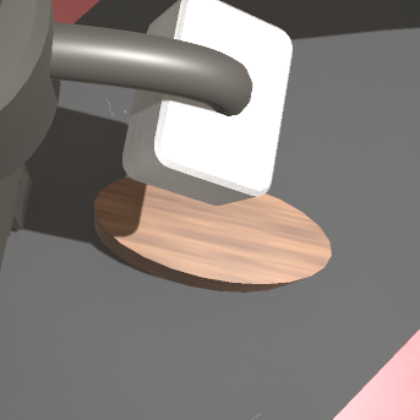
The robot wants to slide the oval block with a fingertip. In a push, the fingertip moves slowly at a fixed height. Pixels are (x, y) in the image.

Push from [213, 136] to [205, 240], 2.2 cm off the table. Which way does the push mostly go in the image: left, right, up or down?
down

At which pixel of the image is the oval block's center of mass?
[205, 235]

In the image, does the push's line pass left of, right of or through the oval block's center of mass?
Through it

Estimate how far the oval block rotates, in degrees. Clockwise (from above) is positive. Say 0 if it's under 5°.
0
